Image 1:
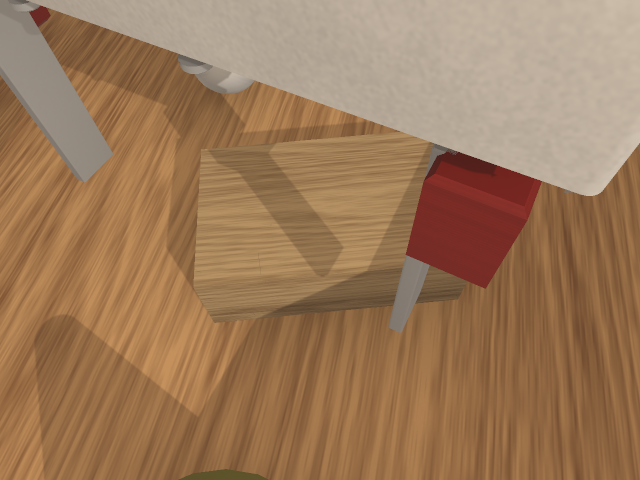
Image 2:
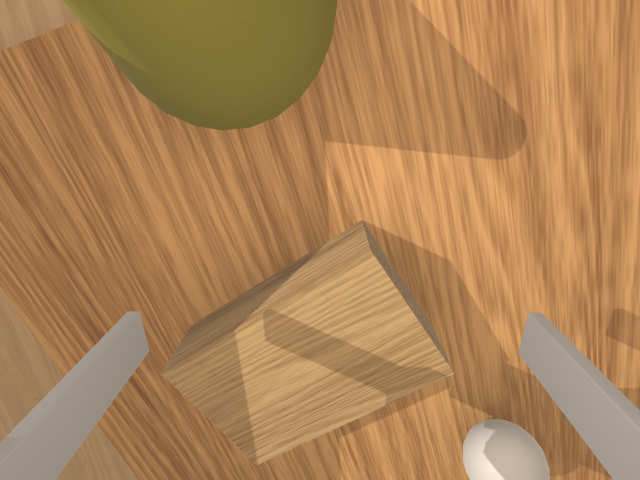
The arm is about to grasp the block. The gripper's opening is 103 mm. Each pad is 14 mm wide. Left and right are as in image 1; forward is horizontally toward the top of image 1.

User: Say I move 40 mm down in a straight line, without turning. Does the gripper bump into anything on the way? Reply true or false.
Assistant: false
